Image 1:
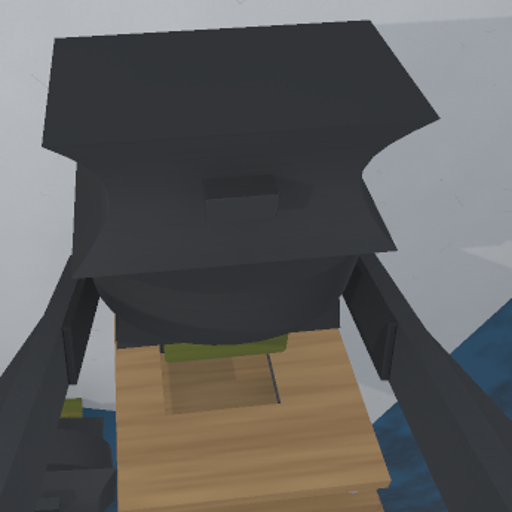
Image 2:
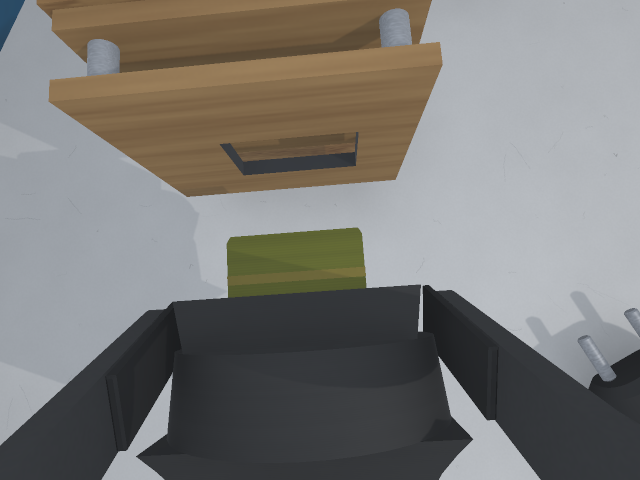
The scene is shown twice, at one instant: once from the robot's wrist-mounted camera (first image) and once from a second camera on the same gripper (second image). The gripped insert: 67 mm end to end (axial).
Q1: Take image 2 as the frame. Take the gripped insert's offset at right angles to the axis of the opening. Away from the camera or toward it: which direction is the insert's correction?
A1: Toward the camera.
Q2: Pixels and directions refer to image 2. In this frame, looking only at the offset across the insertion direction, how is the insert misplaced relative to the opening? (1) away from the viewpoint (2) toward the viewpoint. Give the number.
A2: 1
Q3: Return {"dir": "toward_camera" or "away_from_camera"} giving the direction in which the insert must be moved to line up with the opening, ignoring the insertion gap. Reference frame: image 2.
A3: {"dir": "toward_camera"}
